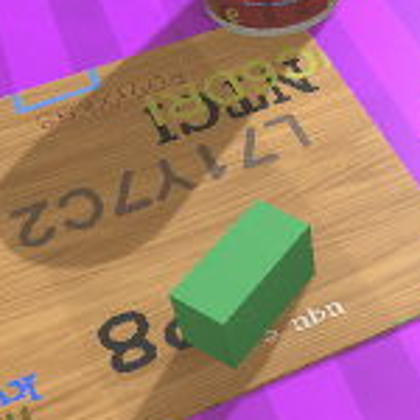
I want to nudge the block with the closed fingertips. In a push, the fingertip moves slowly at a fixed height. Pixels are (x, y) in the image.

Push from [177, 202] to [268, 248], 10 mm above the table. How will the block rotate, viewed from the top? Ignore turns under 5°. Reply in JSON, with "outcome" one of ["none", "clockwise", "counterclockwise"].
{"outcome": "clockwise"}
